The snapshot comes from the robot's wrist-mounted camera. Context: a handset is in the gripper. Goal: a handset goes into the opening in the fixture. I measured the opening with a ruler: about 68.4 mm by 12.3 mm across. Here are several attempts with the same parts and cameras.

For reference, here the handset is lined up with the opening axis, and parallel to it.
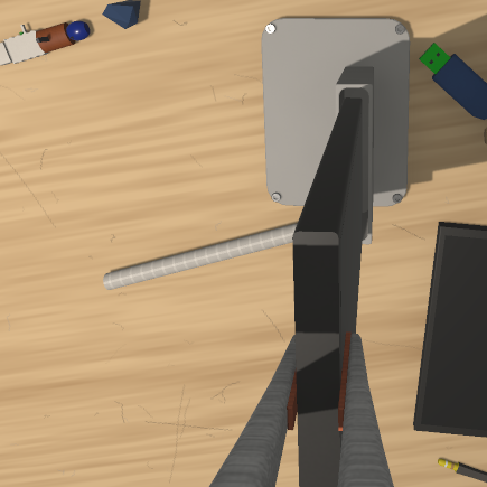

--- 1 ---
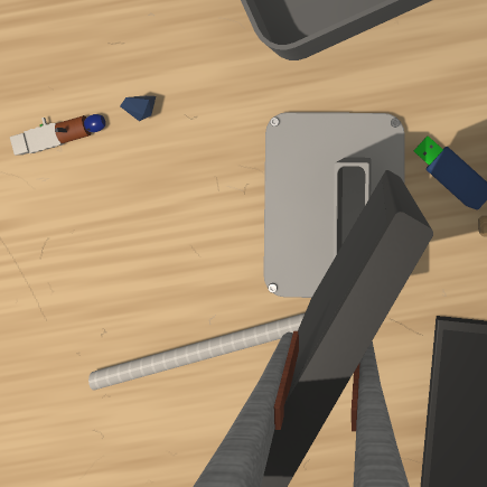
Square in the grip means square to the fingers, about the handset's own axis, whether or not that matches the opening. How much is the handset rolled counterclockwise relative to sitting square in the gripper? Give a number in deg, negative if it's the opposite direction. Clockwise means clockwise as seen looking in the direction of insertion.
-30

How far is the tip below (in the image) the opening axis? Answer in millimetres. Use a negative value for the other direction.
-4.4

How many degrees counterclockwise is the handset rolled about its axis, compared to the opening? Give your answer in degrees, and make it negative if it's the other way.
-30

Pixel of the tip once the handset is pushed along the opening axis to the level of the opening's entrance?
[357, 233]

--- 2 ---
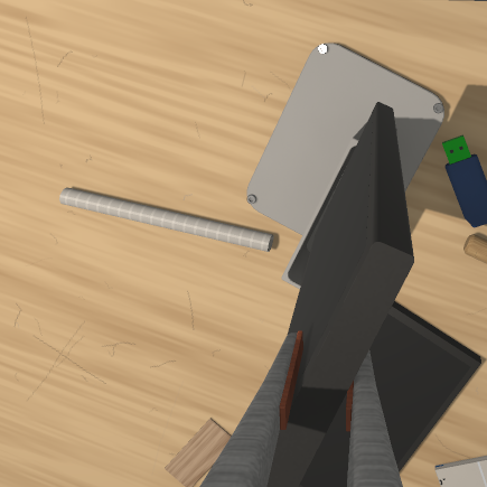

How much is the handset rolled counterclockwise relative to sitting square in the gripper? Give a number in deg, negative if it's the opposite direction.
-24

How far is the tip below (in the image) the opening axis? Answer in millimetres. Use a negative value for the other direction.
-21.0

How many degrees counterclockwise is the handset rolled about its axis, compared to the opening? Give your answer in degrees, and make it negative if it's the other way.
2

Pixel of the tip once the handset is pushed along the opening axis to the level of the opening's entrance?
[354, 172]

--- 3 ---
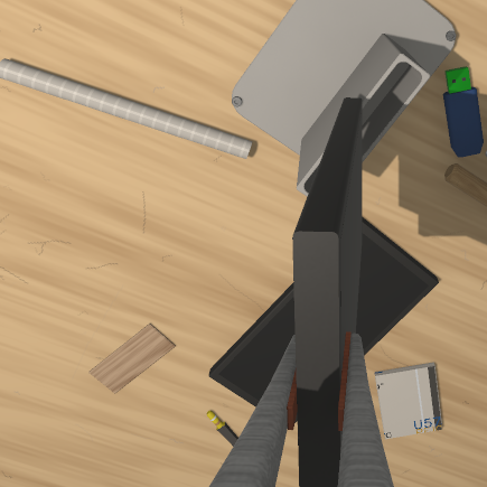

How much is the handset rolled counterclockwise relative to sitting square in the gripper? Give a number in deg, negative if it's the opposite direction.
0

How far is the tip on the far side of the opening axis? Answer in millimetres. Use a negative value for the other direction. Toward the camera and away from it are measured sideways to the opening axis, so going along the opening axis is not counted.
15.2

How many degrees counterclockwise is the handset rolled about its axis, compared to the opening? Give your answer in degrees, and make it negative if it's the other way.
37

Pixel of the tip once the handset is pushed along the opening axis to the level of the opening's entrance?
[352, 170]

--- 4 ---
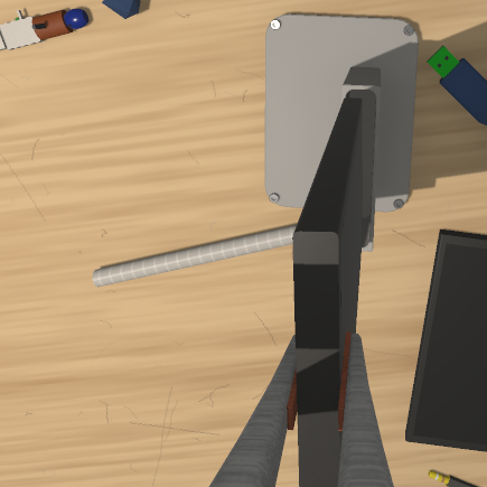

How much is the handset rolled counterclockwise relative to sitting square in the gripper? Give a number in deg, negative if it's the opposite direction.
0

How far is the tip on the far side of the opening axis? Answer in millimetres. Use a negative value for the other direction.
0.9

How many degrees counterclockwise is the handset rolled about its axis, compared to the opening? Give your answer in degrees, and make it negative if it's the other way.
2

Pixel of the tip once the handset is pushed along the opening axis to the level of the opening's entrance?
[353, 172]

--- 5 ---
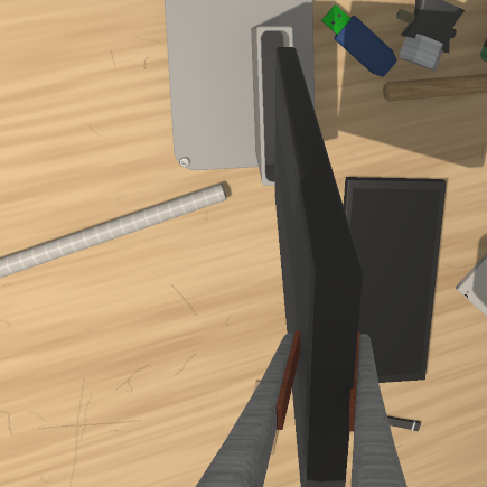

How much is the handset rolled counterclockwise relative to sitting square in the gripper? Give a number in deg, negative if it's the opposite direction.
-4

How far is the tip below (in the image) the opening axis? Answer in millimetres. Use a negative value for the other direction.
3.0

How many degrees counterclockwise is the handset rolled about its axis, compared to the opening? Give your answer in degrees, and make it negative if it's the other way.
-1

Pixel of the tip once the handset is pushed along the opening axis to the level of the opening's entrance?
[278, 114]

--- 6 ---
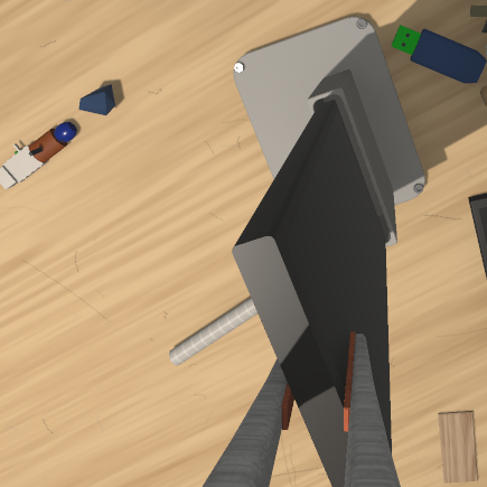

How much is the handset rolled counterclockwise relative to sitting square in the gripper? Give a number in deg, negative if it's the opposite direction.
19

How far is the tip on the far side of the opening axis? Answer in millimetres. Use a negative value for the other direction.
-1.0

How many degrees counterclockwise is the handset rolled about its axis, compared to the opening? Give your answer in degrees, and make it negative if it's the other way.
0

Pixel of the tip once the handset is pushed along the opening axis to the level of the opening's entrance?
[353, 171]

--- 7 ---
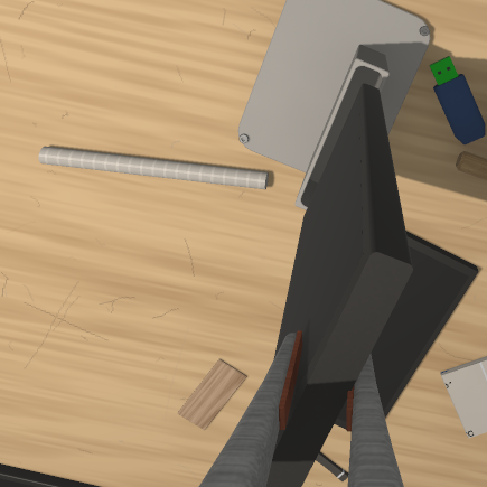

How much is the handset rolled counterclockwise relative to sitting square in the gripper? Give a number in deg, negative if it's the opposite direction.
-24

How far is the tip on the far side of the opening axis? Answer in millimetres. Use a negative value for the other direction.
2.0

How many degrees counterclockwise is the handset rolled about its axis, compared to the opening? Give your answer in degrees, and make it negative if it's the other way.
-1

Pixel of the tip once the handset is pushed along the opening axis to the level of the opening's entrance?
[342, 146]
